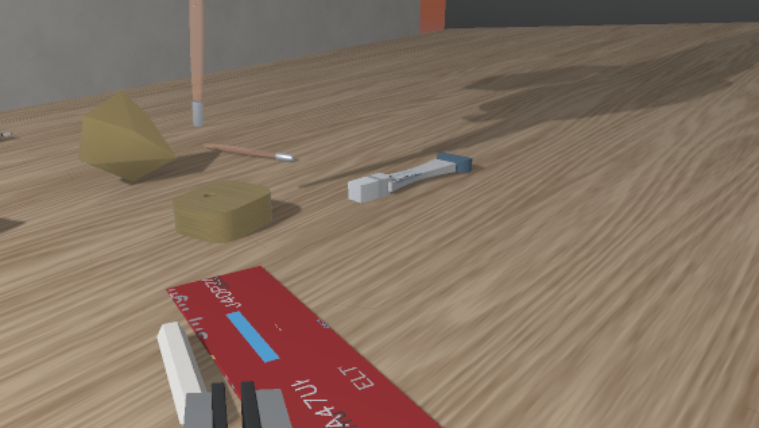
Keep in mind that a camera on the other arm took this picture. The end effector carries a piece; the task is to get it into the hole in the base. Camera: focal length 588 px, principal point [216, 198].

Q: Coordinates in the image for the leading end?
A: [198, 126]

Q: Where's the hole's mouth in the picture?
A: [209, 194]

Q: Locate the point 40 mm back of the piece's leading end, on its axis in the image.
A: [197, 31]

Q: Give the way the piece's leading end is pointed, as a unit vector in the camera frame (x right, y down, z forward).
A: [-0.01, 0.89, 0.46]

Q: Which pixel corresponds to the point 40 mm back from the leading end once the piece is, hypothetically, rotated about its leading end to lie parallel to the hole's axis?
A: [189, 29]

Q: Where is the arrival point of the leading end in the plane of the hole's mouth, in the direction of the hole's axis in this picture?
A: [204, 190]

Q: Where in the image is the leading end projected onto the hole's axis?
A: [203, 128]

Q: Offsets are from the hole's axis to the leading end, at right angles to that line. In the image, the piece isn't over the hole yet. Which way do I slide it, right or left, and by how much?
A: Right, 2.2 mm

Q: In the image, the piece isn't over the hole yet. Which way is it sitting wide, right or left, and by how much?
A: Left, 2.2 mm

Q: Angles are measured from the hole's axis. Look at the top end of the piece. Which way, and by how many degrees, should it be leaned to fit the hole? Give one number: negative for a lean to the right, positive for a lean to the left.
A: +4.6°

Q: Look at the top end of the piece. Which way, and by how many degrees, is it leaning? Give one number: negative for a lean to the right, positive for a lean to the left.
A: -4.6°

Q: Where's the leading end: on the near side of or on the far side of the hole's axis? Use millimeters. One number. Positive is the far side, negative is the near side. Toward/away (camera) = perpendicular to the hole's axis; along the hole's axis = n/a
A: 6.5

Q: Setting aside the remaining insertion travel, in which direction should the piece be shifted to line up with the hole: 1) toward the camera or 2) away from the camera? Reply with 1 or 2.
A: 1

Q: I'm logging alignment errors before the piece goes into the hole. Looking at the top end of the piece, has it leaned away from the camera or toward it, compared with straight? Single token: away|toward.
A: toward

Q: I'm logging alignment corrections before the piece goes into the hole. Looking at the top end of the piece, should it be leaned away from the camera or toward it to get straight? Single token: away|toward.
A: away
